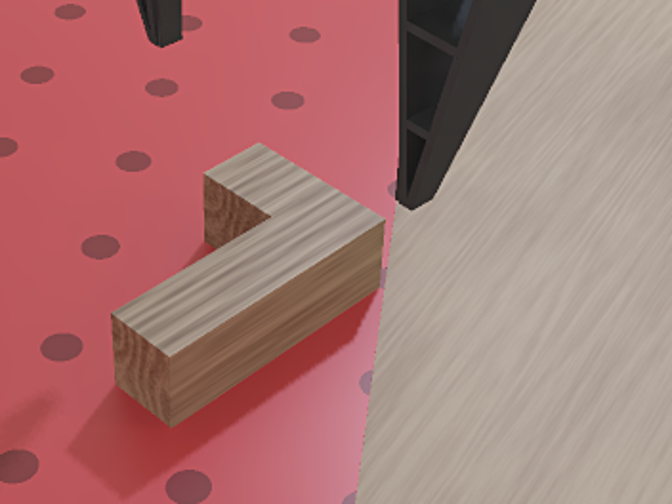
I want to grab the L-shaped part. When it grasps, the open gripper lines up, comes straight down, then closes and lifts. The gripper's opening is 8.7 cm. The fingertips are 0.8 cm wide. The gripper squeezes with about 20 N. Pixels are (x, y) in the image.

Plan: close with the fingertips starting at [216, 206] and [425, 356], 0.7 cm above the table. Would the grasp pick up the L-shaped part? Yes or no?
Yes
